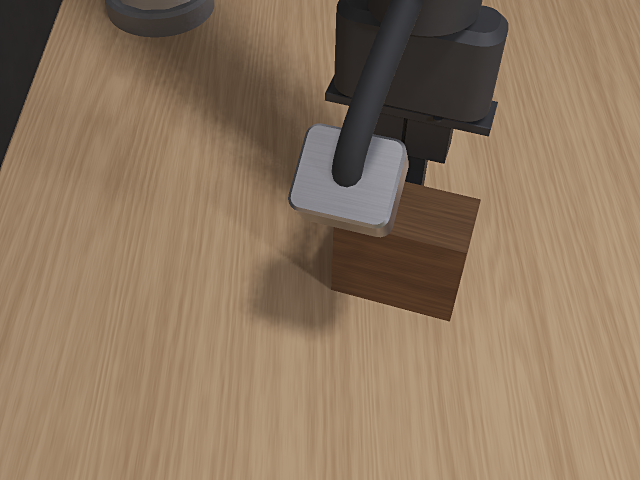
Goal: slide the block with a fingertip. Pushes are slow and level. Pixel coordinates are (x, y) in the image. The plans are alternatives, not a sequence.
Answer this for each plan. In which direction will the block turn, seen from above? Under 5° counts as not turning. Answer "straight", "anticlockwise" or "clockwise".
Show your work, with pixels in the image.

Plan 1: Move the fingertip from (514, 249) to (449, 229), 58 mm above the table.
Center of mass: (402, 246)
The line of the push goes through the center of mass.
That leaves almost no lever to turn it.
Answer: straight

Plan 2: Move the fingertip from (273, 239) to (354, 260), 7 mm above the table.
Center of mass: (402, 246)
The line of the push goes through the center of mass.
That leaves almost no lever to turn it.
Answer: straight

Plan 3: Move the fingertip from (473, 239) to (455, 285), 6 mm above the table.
Center of mass: (402, 246)
Looking along the push, its line passes 34 mm left of the center of mass.
Pushing on the left turns it clockwise.
Answer: clockwise

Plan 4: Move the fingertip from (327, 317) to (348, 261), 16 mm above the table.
Center of mass: (402, 246)
Looking along the push, its line passes 30 mm left of the center of mass.
Pushing on the left turns it clockwise.
Answer: clockwise

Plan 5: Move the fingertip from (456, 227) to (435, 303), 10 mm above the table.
Center of mass: (402, 246)
Looking along the push, its line passes 26 mm left of the center of mass.
Pushing on the left turns it clockwise.
Answer: clockwise
